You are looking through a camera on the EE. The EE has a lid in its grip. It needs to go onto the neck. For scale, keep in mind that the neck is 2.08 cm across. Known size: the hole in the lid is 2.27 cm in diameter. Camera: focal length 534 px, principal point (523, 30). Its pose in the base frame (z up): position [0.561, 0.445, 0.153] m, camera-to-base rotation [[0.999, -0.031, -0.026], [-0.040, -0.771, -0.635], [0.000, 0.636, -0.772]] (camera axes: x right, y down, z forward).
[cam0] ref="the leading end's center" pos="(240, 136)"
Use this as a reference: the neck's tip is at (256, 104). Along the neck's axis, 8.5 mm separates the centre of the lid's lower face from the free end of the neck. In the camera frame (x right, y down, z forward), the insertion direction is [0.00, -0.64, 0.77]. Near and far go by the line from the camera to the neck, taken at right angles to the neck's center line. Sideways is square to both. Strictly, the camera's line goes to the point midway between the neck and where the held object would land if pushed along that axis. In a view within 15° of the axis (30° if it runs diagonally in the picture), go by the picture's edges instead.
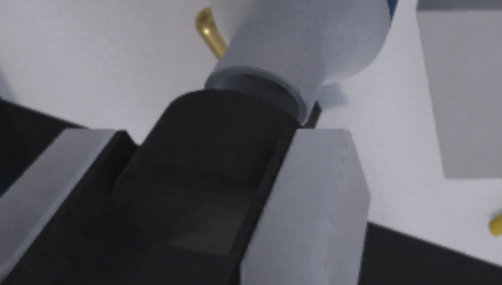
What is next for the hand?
It's lined up and straight, so slide it straight on.

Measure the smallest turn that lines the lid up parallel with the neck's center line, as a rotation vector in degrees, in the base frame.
[0, 0, 0]

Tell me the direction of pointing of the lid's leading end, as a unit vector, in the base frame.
[0.00, 0.00, -1.00]

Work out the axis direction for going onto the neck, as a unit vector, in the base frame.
[0.00, 0.00, -1.00]

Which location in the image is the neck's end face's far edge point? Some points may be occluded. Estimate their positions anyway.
(243, 130)

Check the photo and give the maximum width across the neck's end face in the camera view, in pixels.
105 px

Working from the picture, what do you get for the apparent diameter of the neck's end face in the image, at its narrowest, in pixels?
61 px

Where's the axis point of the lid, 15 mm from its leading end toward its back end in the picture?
(204, 205)

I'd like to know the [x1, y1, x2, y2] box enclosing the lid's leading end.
[164, 87, 312, 178]

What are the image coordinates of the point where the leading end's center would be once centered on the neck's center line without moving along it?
(239, 136)

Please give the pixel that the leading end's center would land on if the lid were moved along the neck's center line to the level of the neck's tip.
(257, 104)
